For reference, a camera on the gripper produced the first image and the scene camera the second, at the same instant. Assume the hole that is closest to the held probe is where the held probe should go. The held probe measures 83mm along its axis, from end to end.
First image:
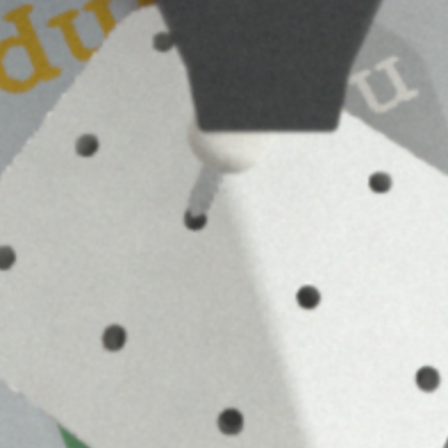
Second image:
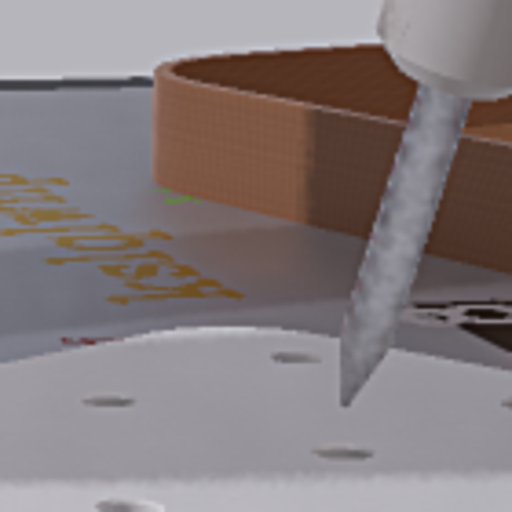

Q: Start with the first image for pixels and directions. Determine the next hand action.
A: Tilt the held probe's tail end 12.7° left and 15.6° toward the bottom of the picture, pivoting on its tip. Then push it straight in.
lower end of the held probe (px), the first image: (193, 216)
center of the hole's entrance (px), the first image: (194, 219)
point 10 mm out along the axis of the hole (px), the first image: (191, 211)
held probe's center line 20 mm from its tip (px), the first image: (214, 167)
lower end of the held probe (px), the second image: (344, 405)
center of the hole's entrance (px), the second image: (343, 452)
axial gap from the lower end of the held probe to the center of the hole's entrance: 4 mm
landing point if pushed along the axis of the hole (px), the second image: (343, 452)
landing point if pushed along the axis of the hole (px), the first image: (194, 219)
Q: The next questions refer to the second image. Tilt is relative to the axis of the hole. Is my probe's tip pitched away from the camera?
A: Yes.
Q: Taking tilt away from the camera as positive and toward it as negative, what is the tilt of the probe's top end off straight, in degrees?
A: -14.4°
